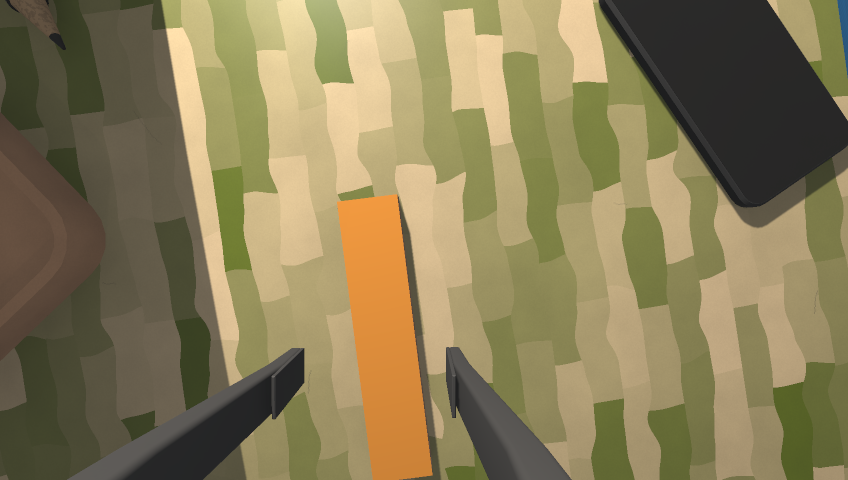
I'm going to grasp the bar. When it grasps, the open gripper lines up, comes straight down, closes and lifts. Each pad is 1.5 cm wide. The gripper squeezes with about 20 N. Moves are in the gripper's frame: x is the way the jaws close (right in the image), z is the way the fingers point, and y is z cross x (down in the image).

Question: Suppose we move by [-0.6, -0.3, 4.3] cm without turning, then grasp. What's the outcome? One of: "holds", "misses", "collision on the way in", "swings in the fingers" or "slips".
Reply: holds

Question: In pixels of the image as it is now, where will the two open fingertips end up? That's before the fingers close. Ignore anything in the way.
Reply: [319, 331] and [430, 331]

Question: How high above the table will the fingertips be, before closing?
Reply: 0.4 cm

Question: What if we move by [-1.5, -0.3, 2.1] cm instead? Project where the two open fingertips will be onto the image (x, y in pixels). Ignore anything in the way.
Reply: [287, 343] and [412, 343]

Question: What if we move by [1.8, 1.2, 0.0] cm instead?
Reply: [346, 392] and [487, 391]
